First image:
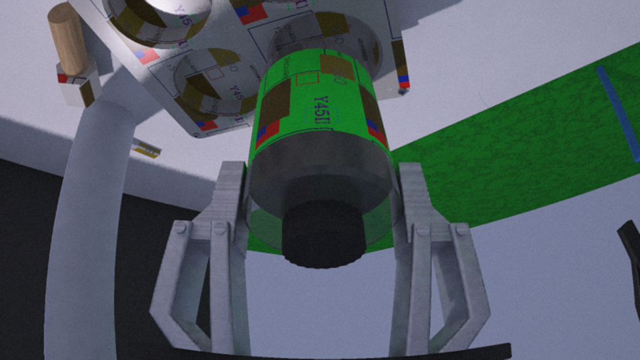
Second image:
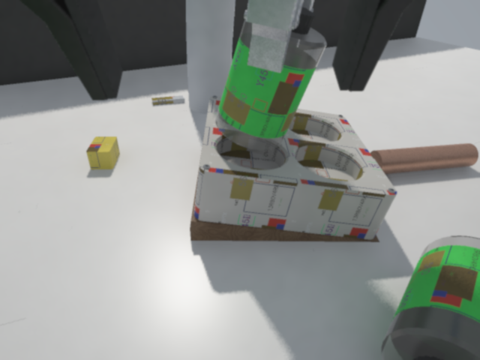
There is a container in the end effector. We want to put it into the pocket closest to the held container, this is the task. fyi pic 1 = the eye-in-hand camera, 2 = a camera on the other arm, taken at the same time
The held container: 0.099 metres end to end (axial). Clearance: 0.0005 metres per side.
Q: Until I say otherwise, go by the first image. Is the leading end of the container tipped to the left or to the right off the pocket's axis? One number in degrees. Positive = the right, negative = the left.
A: -3
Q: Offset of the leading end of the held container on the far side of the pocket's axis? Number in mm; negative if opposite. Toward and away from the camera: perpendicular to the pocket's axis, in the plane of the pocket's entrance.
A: +6.7
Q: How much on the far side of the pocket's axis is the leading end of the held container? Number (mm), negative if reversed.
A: +6.7
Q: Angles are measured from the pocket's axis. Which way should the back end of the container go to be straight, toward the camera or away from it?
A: Away from the camera, by 9°.
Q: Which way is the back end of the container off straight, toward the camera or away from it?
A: Toward the camera, by 9°.
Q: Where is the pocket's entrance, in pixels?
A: [325, 59]
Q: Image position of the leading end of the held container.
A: [315, 84]
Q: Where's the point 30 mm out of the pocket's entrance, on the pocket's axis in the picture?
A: [325, 97]
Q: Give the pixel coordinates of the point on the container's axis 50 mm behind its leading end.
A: [319, 150]
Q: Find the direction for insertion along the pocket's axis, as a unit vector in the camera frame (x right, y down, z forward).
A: [0.01, -0.86, 0.50]
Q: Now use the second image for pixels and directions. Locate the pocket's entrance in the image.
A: [251, 149]
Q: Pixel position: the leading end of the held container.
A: [248, 130]
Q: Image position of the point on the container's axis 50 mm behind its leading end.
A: [269, 75]
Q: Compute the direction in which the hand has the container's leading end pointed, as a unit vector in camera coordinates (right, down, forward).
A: [-0.30, 0.75, 0.60]
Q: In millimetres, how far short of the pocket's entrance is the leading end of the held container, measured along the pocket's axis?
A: 13.9 mm
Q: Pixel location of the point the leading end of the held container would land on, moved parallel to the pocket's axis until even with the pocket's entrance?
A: [245, 144]
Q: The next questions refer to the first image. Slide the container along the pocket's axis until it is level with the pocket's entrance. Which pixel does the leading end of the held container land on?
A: [316, 68]
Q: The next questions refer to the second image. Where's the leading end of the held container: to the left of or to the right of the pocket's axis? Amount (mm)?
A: Left, 5.7 mm
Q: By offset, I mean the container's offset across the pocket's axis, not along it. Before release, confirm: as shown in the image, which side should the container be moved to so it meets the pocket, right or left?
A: Right
